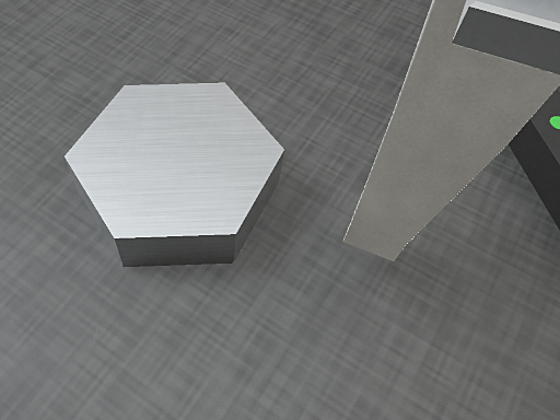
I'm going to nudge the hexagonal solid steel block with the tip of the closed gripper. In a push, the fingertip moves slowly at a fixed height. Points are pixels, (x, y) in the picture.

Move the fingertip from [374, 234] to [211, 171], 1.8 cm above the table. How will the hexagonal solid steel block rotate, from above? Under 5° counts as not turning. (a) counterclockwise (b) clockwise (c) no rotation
c
